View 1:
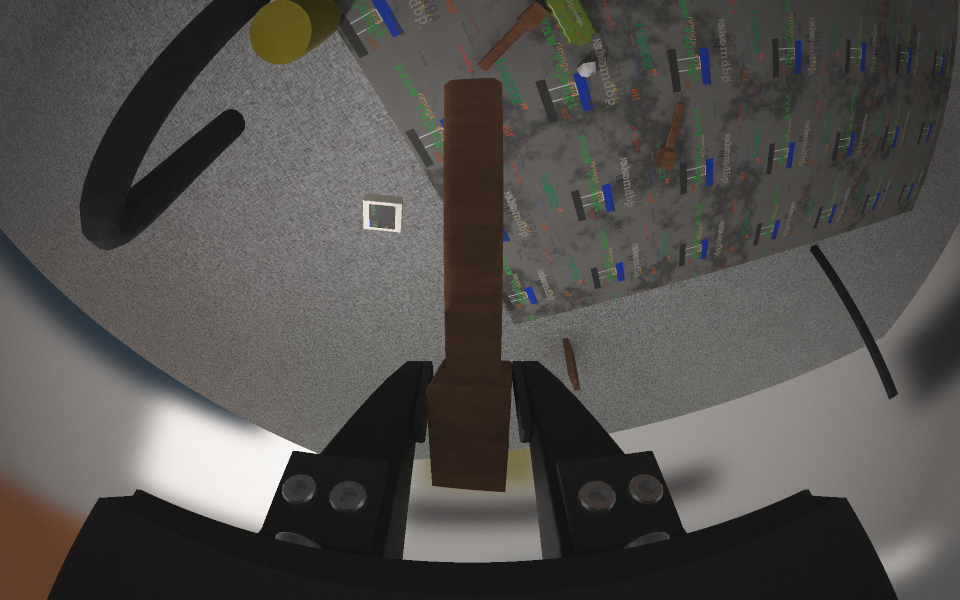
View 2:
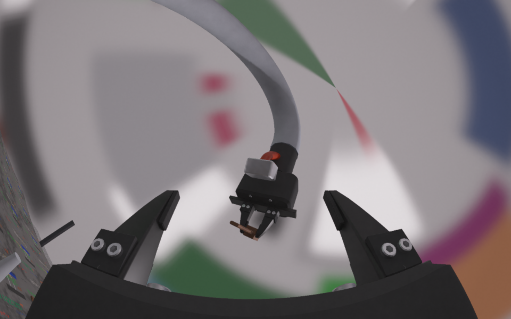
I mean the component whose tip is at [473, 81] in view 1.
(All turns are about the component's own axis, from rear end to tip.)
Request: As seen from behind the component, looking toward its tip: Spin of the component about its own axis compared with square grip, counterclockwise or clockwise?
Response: Counterclockwise
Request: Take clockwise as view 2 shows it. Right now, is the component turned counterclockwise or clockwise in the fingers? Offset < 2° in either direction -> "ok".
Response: Clockwise
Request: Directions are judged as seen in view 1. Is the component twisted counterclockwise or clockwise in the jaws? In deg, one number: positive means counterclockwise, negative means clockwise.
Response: 7
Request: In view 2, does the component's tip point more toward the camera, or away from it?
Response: Toward
